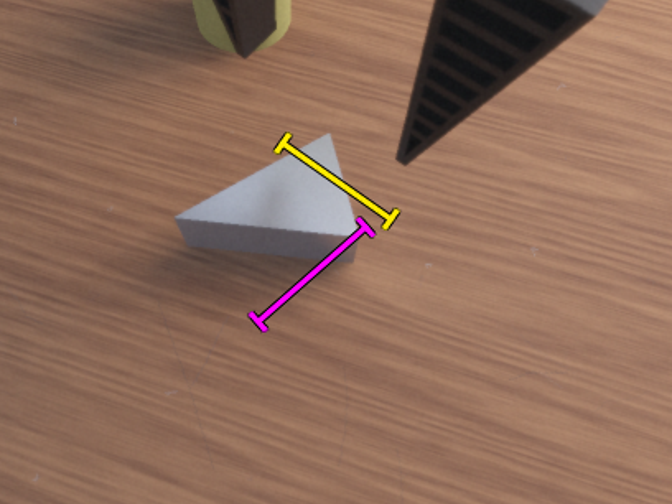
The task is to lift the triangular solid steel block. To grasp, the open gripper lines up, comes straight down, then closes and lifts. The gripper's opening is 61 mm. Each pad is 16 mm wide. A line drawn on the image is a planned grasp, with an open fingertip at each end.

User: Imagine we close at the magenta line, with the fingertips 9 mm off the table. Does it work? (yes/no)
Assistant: no
